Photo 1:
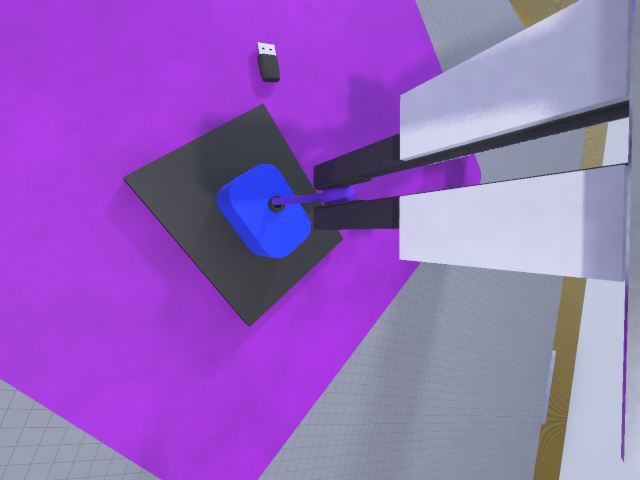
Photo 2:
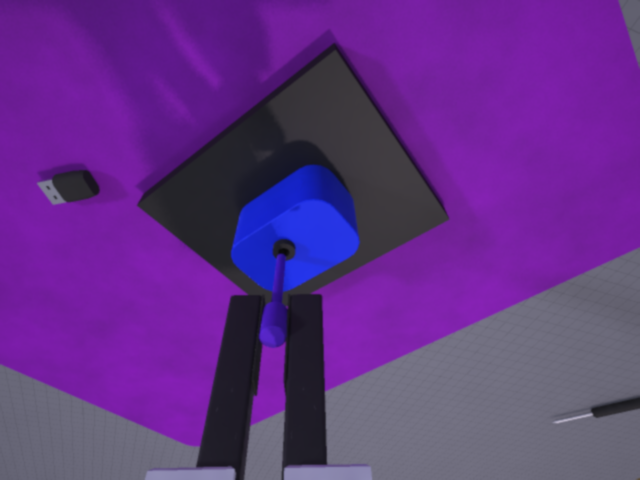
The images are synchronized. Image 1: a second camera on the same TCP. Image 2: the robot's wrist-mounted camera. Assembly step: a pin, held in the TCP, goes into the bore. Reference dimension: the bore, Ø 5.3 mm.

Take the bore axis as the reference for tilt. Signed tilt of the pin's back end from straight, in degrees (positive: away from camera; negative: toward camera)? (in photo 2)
-15°

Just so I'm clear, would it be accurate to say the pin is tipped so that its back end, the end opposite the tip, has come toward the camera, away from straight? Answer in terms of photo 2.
Yes

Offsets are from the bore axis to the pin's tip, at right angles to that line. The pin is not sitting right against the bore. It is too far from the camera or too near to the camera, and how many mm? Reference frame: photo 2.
Too far from the camera, by 2.9 mm.

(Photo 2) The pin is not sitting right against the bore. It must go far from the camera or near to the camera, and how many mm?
Near to the camera, by 2.9 mm.

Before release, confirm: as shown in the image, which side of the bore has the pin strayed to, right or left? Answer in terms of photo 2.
Left

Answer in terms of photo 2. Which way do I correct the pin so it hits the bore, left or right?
right
